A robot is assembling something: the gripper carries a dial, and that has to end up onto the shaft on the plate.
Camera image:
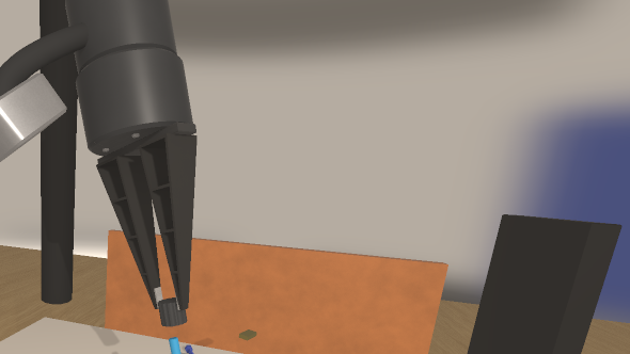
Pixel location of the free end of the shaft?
(173, 338)
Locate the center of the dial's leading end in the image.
(174, 322)
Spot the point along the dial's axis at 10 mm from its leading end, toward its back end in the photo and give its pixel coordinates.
(172, 310)
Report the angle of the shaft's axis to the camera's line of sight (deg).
77°
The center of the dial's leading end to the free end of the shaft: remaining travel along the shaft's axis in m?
0.010 m
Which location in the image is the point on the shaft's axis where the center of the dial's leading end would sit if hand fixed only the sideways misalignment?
(170, 324)
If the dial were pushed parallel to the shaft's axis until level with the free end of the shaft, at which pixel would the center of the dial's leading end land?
(177, 336)
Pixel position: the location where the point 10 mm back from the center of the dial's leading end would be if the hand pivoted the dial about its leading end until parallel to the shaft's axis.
(171, 310)
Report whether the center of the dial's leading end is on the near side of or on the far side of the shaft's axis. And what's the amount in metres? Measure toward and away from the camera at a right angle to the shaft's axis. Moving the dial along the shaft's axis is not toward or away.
Hard to tell from this view: probably between 0.005 m to the near side and 0.010 m to the far side. I'd look again from closer, or from another side.
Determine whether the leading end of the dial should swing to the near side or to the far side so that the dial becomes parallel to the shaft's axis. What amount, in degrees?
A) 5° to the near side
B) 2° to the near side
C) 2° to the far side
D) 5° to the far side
A
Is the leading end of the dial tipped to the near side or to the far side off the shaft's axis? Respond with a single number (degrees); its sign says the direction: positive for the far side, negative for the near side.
+5
